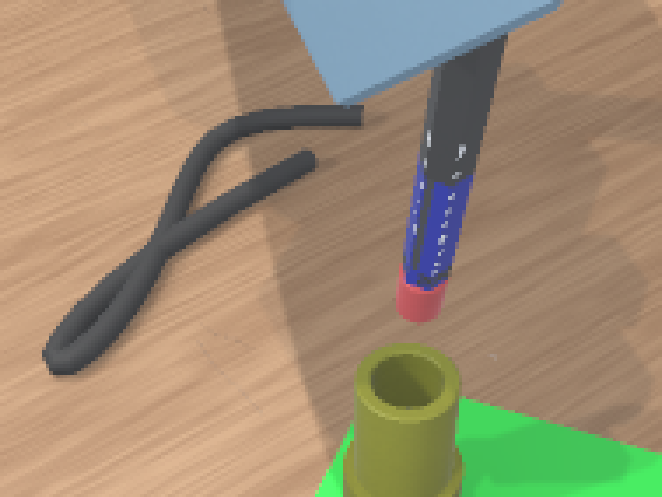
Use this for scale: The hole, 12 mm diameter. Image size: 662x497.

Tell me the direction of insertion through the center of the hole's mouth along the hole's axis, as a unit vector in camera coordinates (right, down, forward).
[0.03, 0.66, 0.75]
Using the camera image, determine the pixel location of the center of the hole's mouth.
(407, 379)
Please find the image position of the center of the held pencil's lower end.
(418, 304)
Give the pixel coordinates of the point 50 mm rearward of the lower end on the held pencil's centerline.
(457, 110)
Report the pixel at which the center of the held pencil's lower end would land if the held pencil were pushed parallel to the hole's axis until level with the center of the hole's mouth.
(415, 356)
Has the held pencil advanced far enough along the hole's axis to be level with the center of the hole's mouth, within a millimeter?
No
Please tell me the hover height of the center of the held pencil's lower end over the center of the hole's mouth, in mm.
12 mm
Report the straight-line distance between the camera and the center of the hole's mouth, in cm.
19.1 cm
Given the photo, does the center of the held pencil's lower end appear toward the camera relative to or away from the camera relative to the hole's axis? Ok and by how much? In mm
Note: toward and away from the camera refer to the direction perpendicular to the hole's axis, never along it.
Away, 5 mm
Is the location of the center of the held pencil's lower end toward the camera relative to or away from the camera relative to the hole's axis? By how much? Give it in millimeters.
Away, 5 mm
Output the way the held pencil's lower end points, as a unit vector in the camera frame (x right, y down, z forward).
[0.00, 0.40, 0.92]
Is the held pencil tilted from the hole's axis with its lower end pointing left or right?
Left
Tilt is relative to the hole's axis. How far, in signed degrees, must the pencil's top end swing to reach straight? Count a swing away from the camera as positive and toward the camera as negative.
+18°
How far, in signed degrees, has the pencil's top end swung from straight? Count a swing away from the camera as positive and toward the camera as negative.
-18°
